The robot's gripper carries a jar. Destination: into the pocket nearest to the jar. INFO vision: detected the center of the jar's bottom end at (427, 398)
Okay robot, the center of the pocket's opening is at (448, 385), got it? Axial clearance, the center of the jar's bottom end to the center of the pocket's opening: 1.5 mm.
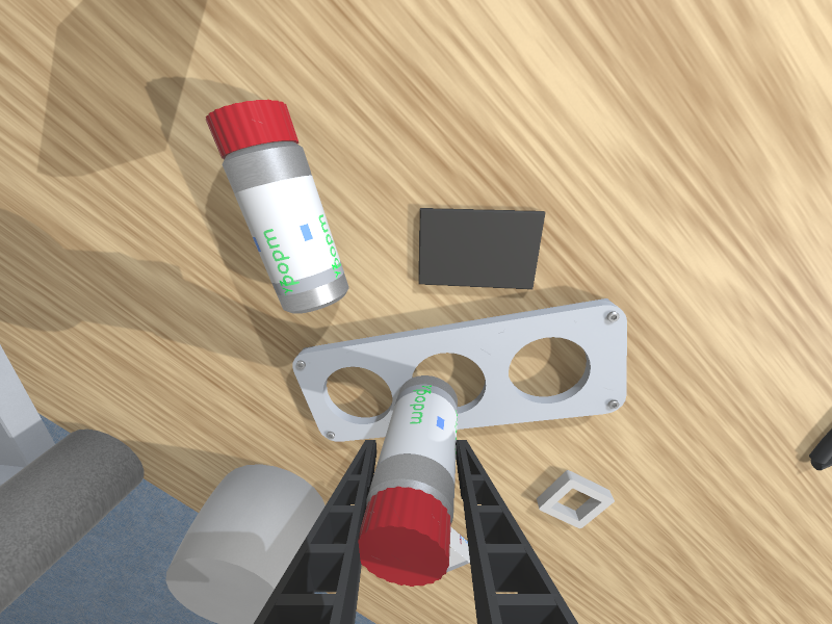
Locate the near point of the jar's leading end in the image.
(429, 376)
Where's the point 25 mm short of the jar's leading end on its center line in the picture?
(421, 436)
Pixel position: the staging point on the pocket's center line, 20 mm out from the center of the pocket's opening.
(447, 414)
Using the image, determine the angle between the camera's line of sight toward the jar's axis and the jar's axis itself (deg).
38
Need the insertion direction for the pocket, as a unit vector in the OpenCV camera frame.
[0.10, -0.40, 0.91]
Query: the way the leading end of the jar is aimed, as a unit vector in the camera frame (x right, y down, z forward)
[0.14, -0.40, 0.91]
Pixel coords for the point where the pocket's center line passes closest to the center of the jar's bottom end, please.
(448, 386)
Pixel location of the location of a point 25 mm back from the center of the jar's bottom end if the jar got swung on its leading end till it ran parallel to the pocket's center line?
(423, 437)
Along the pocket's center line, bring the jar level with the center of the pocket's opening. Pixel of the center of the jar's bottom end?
(428, 395)
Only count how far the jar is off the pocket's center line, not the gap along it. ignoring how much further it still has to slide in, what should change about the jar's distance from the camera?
make it closer
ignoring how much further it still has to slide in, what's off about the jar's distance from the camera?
it's too far
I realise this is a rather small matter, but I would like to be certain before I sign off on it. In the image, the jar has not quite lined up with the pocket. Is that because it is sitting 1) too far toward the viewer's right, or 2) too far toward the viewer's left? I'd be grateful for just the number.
2
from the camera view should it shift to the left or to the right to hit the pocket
to the right
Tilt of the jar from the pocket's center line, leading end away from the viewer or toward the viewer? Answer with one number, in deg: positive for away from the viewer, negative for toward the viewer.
0
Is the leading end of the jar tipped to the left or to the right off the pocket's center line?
Right
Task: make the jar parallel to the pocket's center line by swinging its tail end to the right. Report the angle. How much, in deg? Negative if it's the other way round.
2
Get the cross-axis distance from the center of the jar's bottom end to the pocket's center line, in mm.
11.7
